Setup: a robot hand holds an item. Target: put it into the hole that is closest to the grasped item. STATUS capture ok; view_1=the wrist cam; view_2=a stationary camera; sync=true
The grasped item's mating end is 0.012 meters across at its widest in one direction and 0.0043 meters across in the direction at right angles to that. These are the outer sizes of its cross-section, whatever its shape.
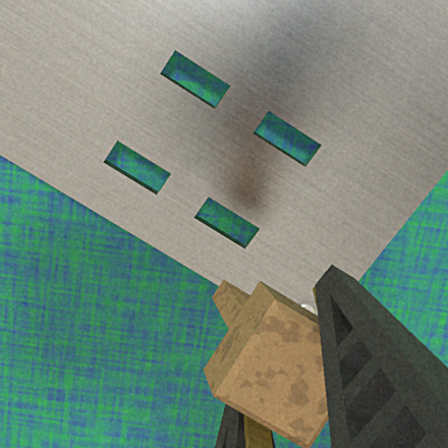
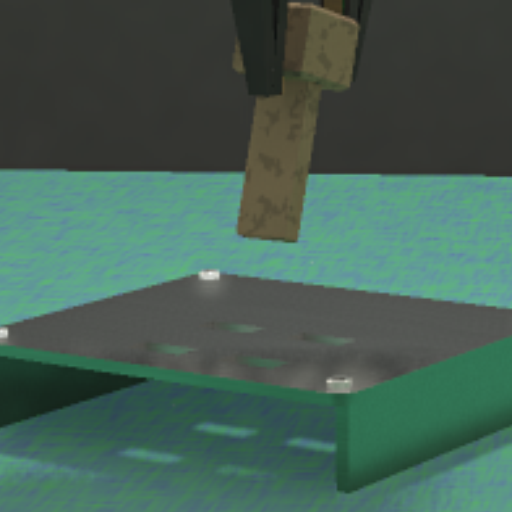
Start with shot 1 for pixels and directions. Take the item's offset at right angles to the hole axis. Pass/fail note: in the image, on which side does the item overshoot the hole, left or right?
Right

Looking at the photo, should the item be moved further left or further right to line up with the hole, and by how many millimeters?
Further left, 3.5 mm

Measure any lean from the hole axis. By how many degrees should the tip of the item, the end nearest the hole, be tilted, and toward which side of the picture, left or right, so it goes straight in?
9° to the right

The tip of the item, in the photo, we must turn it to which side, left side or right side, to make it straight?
right

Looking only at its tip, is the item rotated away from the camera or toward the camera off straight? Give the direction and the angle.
Away from the camera, 14°

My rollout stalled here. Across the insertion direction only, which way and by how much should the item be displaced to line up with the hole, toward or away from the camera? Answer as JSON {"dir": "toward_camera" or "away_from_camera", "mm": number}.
{"dir": "toward_camera", "mm": 6.3}

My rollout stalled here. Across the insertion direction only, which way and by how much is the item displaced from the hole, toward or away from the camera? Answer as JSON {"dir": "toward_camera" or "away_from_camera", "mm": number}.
{"dir": "away_from_camera", "mm": 6.3}
